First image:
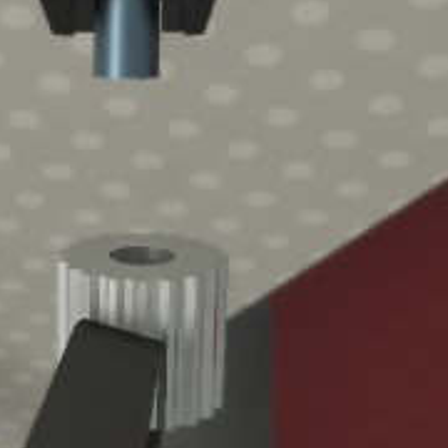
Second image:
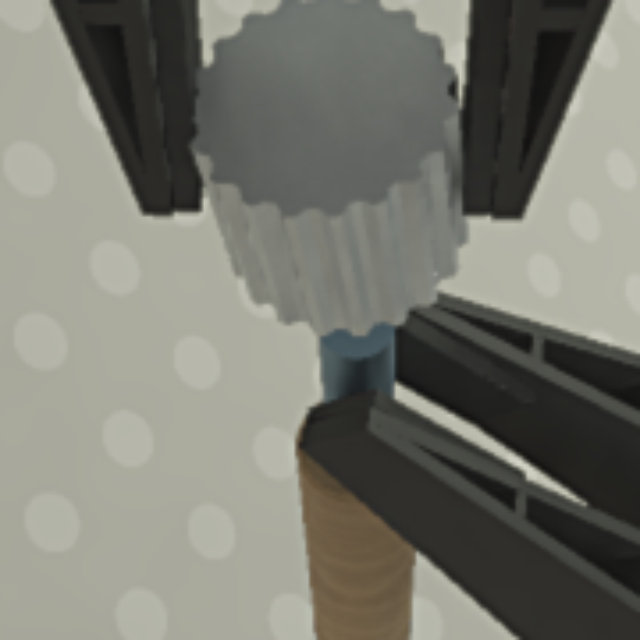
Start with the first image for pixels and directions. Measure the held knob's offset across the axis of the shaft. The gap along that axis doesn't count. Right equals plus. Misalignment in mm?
2.6 mm

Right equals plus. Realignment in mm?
-2.6 mm

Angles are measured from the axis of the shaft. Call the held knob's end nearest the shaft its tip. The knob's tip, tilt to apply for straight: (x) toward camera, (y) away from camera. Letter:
y

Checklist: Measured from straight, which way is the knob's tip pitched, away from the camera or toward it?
The tip is pitched 5° toward the camera.
